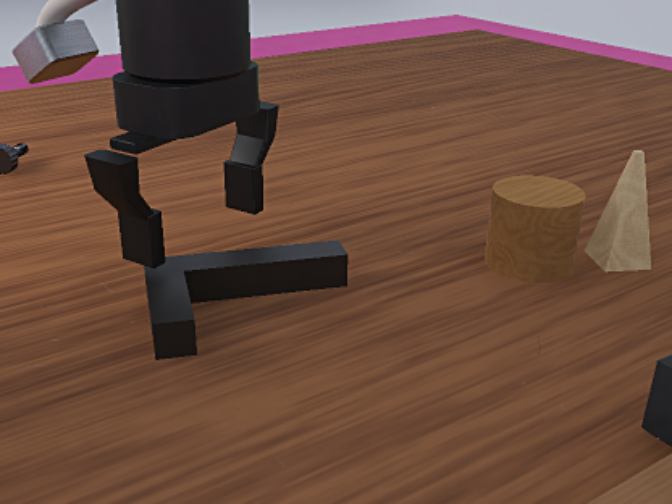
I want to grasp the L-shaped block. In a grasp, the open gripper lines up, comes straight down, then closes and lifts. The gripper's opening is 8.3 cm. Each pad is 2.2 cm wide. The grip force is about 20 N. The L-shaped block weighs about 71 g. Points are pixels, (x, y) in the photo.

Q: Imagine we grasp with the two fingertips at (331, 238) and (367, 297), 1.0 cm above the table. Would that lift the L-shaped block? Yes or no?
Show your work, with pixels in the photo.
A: Way in: clear.
The fingers overlap it by 1.1 cm from their tips.
Width at the pads: 2.0 cm
Once gripped, the pads press on it head-on.
Weight: about 71 g
Center of mass: (223, 285), 7.3 cm horizontally from the middle of where it's gripped
The pads can hold that.
Answer: Yes
